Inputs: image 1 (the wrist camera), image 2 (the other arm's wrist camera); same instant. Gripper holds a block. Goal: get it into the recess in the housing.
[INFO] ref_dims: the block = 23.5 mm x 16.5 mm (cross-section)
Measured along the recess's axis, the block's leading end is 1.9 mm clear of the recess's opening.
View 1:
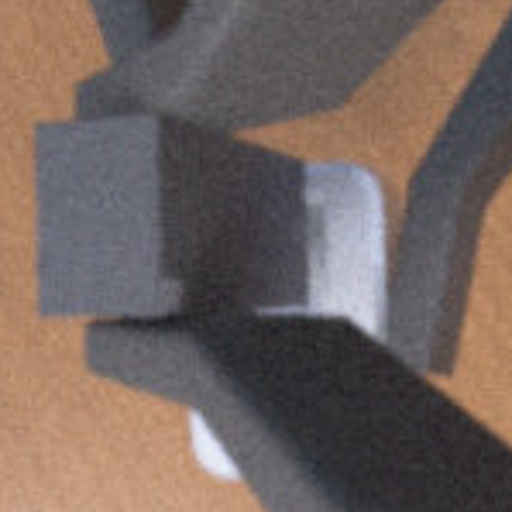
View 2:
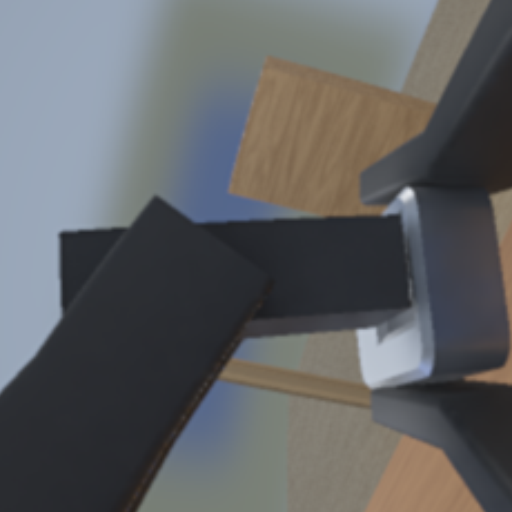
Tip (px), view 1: (259, 235)
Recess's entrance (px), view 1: (266, 277)
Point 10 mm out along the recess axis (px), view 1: (244, 279)
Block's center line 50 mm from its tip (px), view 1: (123, 219)
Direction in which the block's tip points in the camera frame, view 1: [0.35, 0.06, 0.93]
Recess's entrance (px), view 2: (388, 282)
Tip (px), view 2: (387, 274)
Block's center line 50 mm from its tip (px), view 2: (111, 293)
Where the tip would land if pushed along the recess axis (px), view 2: (397, 274)
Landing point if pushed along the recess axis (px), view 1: (263, 235)
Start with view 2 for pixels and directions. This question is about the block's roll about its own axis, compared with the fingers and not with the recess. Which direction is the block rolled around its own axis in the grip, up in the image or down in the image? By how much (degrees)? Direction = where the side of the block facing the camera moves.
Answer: 0°
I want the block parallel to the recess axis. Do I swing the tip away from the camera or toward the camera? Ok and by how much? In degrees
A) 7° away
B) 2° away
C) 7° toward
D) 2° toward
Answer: D
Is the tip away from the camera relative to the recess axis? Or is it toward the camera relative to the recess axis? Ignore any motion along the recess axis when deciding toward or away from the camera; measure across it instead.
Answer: Toward
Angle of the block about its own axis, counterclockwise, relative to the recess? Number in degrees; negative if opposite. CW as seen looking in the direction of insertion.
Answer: 0
